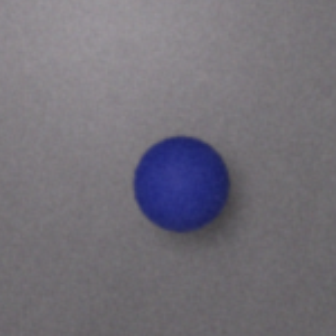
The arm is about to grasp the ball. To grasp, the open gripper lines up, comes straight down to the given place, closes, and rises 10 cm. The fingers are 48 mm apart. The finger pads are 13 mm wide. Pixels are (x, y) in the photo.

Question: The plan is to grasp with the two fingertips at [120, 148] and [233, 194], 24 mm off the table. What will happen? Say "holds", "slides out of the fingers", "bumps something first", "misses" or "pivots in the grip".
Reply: holds
